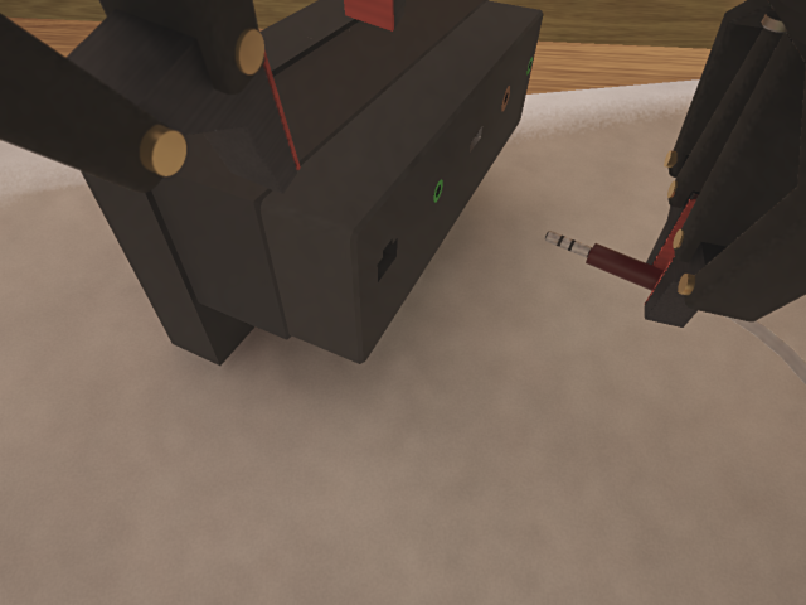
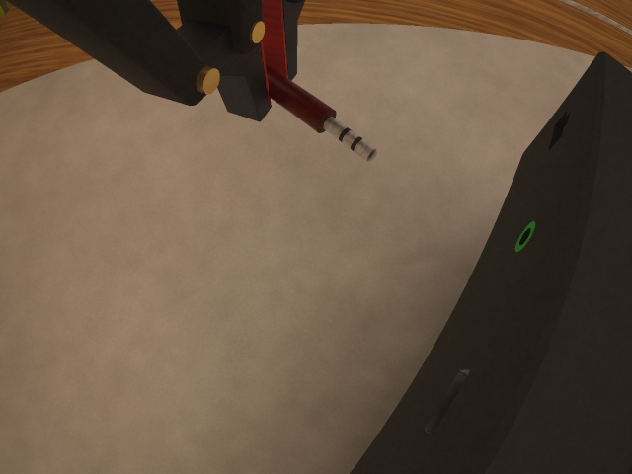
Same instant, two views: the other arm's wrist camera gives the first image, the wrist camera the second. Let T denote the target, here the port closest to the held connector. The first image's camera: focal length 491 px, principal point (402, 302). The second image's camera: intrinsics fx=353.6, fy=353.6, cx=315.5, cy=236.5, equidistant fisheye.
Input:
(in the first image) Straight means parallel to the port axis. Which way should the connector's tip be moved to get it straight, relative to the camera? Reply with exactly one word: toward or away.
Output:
toward
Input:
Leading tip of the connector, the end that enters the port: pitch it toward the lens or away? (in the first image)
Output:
Toward the lens
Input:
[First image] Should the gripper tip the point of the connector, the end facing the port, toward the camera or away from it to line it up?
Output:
Toward the camera
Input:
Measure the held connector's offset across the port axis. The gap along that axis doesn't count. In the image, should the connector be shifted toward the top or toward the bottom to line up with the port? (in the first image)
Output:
Toward the top
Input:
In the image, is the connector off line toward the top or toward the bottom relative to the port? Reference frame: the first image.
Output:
Toward the bottom
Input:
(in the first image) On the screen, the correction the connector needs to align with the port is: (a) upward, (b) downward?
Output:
(a) upward
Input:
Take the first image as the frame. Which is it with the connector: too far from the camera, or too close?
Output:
Too far from the camera, 2.8 mm.
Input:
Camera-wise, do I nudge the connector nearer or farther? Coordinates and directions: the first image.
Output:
nearer
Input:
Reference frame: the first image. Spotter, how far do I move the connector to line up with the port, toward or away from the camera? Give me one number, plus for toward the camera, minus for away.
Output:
+2.8 mm
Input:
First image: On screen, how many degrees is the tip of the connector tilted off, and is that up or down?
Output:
5.2°, up
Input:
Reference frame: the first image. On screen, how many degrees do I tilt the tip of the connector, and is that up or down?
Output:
5.2°, down
